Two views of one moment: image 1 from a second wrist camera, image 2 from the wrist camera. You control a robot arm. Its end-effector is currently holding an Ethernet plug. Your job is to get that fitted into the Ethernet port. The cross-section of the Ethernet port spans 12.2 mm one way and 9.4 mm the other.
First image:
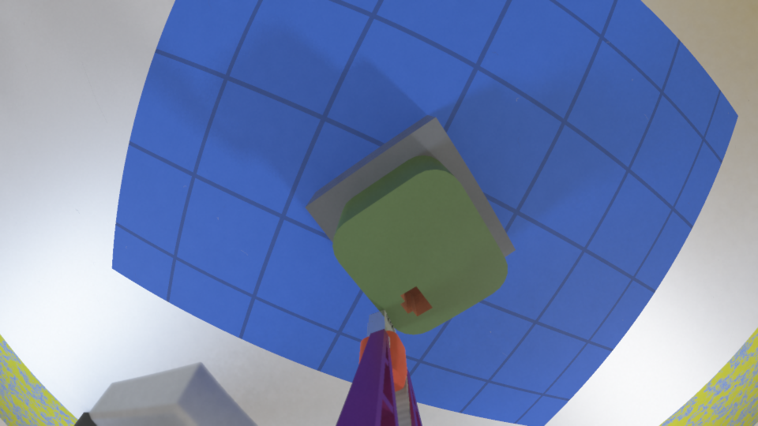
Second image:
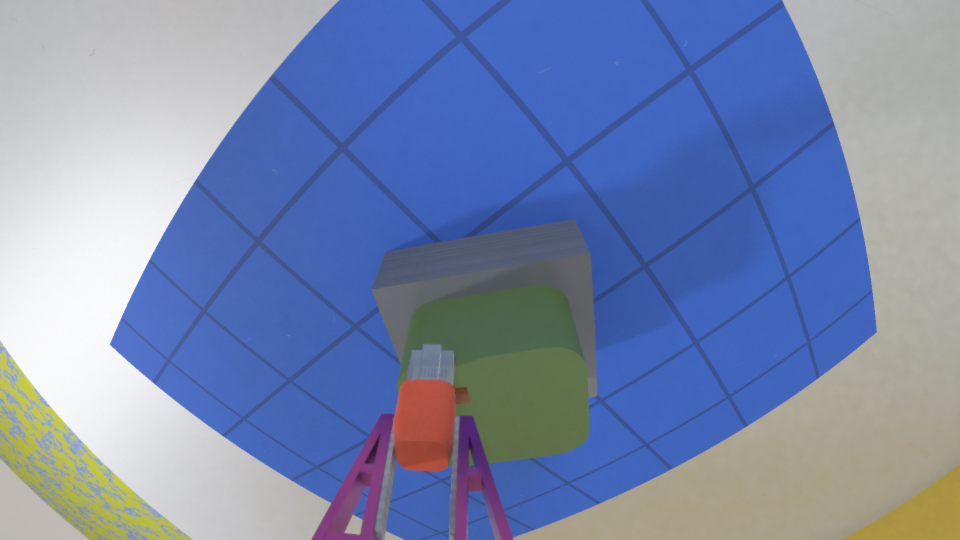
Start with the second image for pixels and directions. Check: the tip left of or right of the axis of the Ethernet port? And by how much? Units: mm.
left, 5.6 mm
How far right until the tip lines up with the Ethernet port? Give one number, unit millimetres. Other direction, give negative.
5.6
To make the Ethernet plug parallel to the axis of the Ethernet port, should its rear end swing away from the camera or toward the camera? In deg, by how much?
0°
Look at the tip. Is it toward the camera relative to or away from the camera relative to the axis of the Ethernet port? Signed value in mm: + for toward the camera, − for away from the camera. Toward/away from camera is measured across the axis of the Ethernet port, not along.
15.5
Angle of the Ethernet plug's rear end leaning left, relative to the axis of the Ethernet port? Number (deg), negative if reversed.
0
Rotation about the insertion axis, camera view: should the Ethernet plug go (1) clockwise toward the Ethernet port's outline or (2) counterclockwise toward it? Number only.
2
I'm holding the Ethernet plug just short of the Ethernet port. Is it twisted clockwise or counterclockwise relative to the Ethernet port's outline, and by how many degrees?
Clockwise, 11 degrees.
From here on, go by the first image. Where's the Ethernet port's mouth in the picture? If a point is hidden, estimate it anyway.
(416, 301)
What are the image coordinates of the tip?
(382, 322)
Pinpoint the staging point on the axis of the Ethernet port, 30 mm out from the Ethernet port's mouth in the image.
(425, 352)
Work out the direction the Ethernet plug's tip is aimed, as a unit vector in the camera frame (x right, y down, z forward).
[0.00, -0.31, 0.95]
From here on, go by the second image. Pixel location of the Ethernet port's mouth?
(449, 397)
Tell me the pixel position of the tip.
(433, 358)
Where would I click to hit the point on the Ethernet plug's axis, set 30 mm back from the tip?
(423, 444)
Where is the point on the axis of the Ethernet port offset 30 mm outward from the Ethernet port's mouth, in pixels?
(443, 480)
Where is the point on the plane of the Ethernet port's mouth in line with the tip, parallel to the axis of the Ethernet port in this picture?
(433, 358)
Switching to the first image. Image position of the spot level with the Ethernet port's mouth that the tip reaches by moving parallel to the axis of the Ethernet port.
(382, 322)
